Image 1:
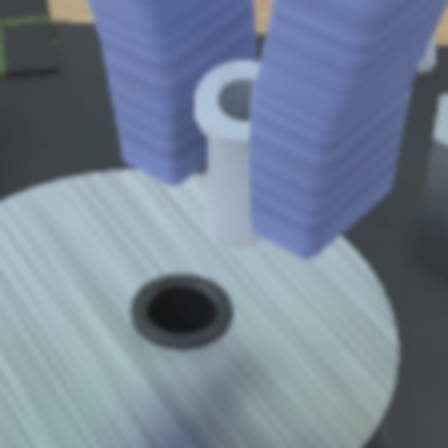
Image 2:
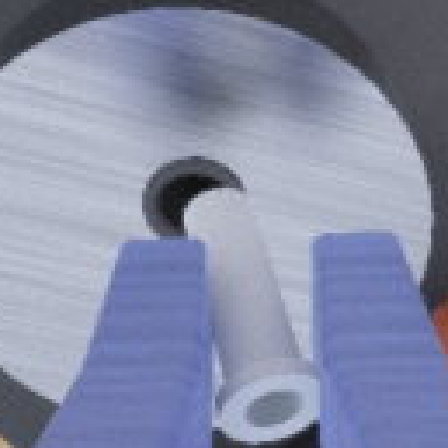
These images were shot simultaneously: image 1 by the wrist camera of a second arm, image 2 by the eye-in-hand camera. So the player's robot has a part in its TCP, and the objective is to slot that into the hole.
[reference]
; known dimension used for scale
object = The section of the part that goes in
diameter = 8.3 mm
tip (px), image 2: (218, 213)
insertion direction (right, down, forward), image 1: [0.02, 0.77, 0.64]
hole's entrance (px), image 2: (194, 207)
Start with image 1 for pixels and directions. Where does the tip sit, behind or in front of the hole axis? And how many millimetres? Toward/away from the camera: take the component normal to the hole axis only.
behind, 3.4 mm
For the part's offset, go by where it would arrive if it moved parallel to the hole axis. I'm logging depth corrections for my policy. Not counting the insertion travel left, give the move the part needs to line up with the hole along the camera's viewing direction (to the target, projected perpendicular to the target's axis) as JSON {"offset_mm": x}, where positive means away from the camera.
{"offset_mm": -3.4}
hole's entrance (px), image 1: (181, 306)
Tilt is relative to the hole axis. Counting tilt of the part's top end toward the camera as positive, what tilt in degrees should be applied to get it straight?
-18°
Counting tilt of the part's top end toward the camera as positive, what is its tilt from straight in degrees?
18°
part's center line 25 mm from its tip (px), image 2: (269, 392)
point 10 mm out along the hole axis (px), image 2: (193, 251)
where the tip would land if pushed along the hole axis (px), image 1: (235, 290)
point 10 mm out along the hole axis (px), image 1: (182, 251)
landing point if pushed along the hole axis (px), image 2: (217, 159)
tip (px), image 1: (238, 220)
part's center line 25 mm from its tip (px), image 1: (243, 109)
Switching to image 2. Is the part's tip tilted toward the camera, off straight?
Yes.
